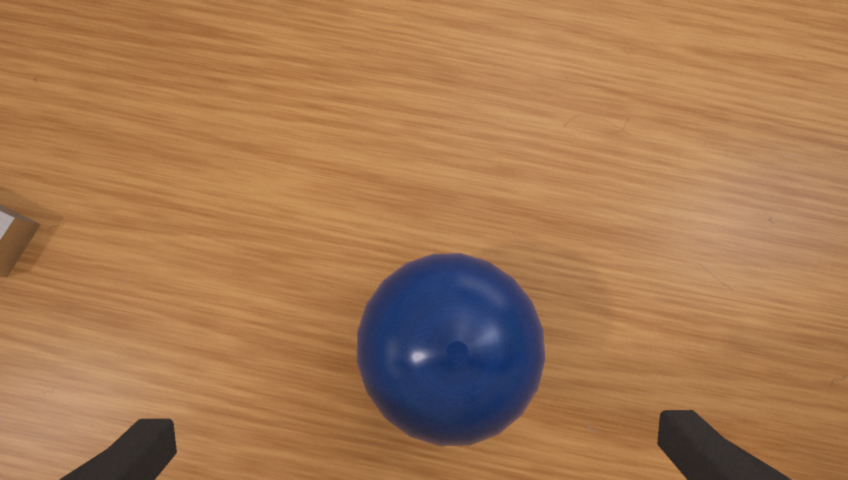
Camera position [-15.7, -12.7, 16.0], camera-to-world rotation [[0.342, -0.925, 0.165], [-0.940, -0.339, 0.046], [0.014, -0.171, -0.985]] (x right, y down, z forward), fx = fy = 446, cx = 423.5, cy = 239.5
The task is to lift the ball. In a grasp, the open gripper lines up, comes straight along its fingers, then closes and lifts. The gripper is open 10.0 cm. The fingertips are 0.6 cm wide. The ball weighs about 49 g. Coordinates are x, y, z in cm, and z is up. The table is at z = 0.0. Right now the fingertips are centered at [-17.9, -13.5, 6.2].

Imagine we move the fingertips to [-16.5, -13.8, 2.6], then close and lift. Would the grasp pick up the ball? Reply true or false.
true

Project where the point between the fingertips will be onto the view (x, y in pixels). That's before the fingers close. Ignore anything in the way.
[443, 355]

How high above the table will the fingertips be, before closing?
2.6 cm
